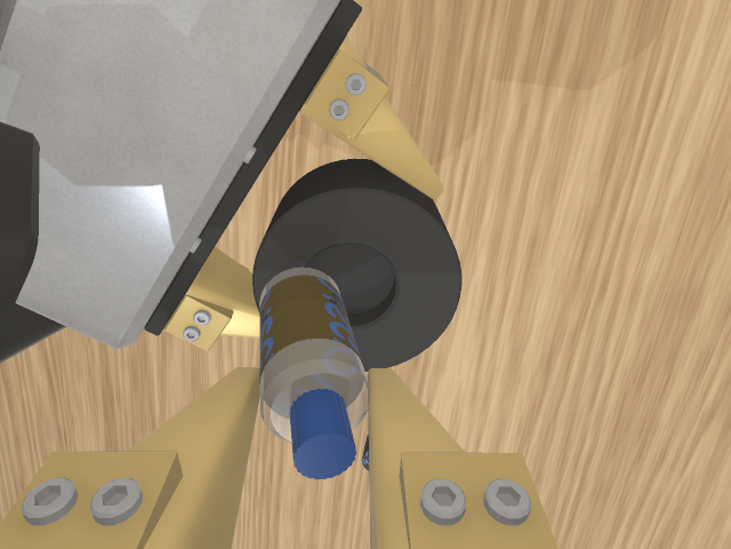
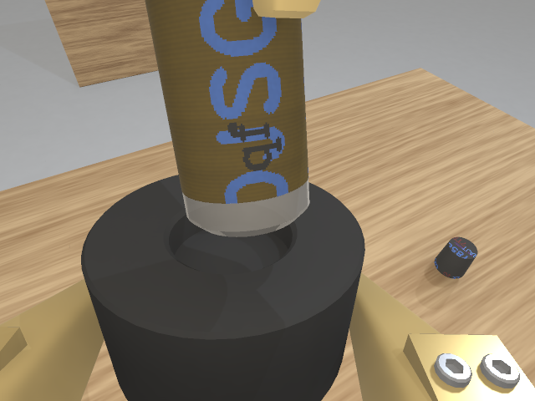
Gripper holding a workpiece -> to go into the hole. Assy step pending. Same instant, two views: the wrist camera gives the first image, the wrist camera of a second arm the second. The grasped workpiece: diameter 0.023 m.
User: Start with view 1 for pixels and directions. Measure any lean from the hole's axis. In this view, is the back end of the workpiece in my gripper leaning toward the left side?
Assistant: No
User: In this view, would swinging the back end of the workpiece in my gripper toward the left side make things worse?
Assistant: No
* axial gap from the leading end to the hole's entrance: 13 mm
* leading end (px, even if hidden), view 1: (300, 300)
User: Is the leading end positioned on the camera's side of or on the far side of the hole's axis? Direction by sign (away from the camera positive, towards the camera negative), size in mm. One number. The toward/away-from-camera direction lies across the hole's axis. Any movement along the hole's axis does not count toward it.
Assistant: -2
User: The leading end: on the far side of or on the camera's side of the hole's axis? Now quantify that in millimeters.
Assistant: camera's side, 2 mm
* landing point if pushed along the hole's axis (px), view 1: (305, 278)
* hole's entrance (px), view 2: (231, 229)
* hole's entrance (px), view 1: (349, 288)
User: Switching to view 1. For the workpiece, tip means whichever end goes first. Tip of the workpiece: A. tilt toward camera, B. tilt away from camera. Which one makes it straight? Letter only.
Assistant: A
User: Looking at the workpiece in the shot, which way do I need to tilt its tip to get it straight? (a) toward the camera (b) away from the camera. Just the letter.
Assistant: a
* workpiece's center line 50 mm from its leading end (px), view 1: (320, 426)
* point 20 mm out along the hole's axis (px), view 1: (348, 323)
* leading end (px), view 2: (249, 213)
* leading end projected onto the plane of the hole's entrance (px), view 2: (249, 266)
